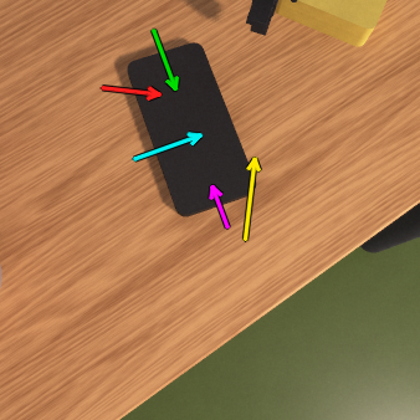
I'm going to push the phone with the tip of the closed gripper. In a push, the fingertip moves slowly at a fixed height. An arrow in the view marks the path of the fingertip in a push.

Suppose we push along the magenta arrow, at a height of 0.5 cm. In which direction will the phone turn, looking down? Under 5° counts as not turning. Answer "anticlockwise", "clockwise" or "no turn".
no turn
